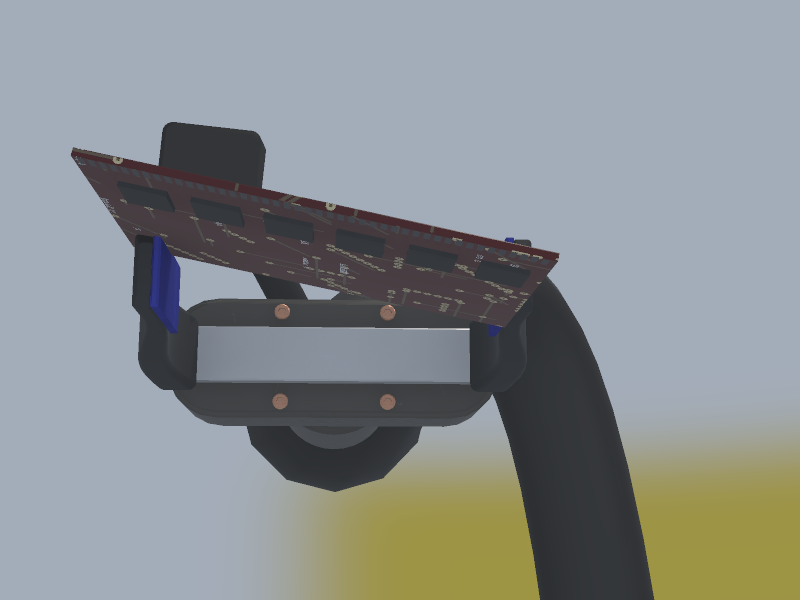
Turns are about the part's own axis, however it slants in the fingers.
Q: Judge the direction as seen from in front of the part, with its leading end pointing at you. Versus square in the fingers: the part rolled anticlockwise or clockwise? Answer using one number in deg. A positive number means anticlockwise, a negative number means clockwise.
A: -12
